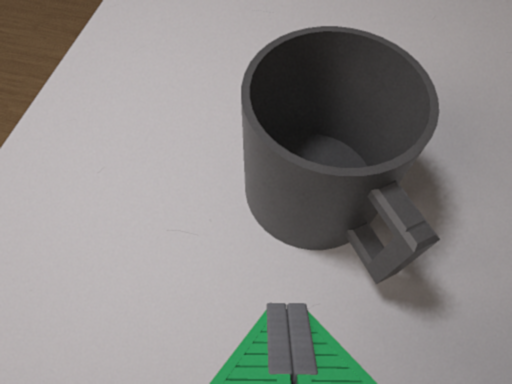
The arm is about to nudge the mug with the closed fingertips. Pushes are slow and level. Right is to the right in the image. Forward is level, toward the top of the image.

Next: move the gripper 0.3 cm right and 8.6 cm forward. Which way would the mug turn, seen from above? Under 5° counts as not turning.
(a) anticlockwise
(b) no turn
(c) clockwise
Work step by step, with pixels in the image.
The push goes from [285, 322] to [284, 114].
In the image, it goes mostly up.
The center of mass is at [326, 164]. Projected to the push's height, it's at [340, 120].
The push's line passes left of the center of mass.
Pushing up, left of the center of mass, turns it clockwise.
Answer: c

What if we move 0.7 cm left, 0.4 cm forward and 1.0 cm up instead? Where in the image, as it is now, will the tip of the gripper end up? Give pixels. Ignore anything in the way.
[265, 302]

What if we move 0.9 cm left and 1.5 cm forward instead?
[256, 277]
